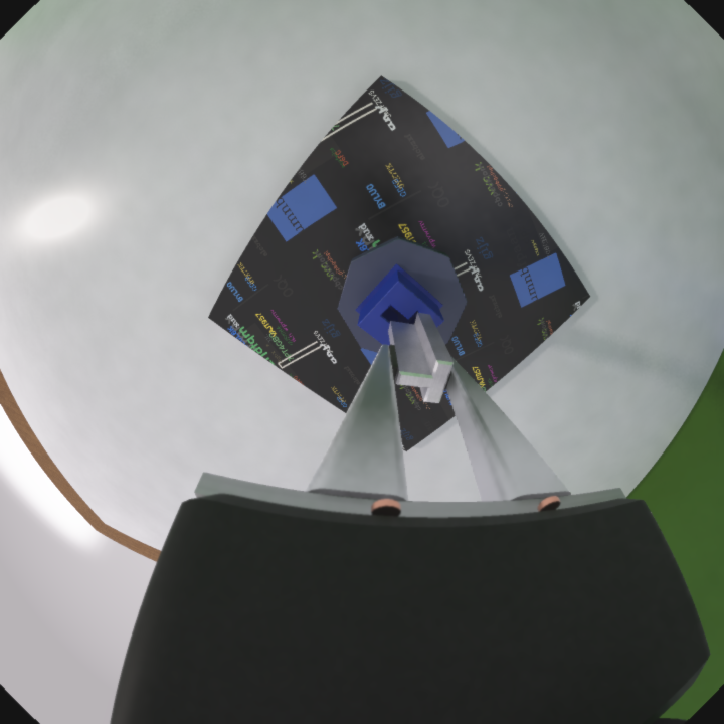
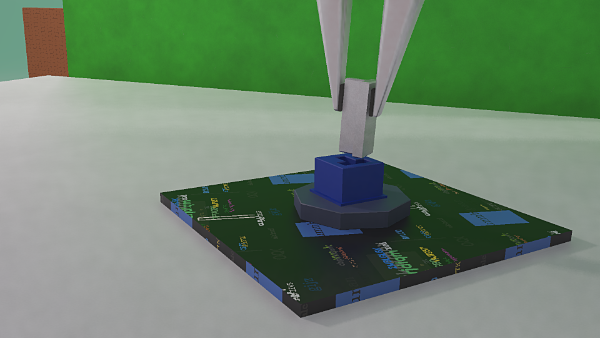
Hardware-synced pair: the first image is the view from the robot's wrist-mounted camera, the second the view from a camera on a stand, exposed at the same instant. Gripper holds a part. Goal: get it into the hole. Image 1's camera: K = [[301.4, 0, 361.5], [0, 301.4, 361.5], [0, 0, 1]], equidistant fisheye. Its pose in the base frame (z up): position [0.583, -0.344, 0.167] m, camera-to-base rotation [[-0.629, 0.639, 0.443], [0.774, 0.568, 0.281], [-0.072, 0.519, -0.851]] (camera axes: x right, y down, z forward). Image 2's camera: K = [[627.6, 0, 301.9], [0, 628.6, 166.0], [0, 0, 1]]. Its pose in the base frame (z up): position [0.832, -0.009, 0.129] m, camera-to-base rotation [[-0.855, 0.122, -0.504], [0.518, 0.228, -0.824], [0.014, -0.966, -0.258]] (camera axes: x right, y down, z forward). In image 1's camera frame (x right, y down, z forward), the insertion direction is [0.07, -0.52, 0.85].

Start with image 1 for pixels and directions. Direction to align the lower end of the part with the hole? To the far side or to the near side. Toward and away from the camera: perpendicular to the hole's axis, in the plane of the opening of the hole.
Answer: Near side
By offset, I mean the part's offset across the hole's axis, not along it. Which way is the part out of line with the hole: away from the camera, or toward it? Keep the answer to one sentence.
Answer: It is out of line away from the camera.
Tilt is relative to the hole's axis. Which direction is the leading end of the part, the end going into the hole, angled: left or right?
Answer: left
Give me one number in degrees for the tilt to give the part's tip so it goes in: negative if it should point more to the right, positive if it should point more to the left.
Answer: -3.4°
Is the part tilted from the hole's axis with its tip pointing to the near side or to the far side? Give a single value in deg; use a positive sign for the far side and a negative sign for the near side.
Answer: 0.0
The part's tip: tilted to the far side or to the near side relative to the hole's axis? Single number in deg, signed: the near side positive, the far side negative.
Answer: 0.0
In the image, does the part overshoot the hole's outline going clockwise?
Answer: No.
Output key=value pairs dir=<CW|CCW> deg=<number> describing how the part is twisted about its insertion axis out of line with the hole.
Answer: dir=CCW deg=31.0
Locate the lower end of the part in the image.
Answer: (407, 328)
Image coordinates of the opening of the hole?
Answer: (401, 322)
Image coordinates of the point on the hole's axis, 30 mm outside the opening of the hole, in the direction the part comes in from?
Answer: (404, 354)
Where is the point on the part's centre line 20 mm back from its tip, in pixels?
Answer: (413, 348)
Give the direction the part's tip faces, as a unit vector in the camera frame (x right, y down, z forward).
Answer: [0.01, -0.51, 0.86]
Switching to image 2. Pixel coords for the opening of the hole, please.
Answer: (349, 159)
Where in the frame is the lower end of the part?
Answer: (353, 153)
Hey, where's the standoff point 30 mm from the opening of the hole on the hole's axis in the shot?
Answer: (350, 109)
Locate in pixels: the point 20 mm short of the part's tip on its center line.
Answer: (357, 120)
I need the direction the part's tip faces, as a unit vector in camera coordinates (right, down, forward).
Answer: [-0.07, 0.96, 0.27]
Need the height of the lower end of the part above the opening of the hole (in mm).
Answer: 4.1 mm
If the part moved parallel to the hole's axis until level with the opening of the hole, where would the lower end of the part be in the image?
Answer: (353, 160)
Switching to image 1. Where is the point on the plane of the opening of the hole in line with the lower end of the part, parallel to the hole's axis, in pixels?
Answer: (407, 324)
